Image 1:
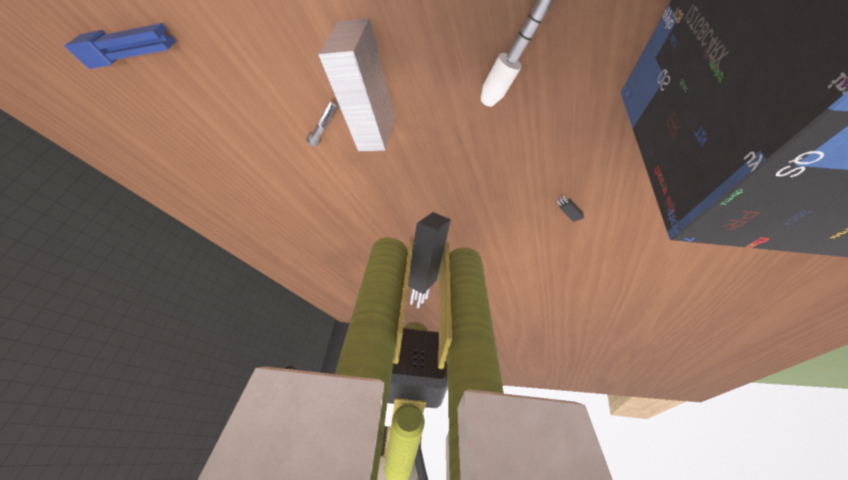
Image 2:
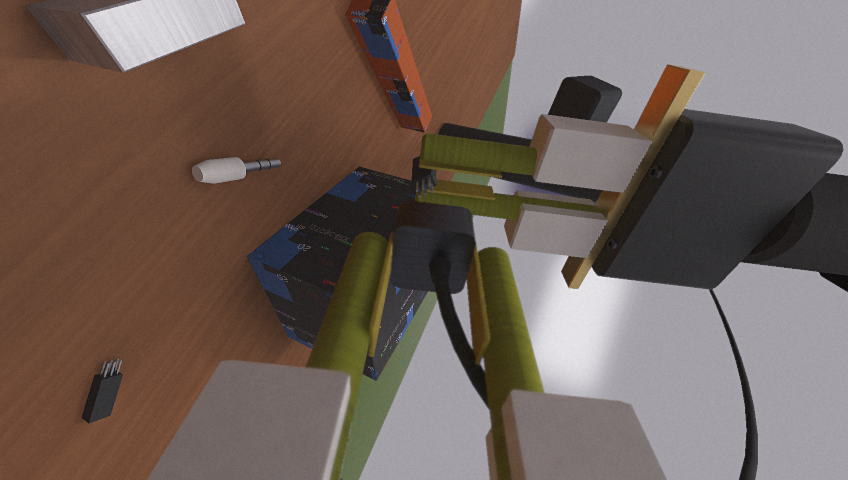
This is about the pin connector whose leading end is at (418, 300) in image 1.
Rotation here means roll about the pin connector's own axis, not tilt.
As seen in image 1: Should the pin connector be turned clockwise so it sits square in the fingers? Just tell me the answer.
No
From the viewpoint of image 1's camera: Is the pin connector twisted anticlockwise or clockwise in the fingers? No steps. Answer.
Clockwise
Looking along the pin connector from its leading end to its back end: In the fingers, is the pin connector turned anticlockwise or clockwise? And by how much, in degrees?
Anticlockwise, 29°
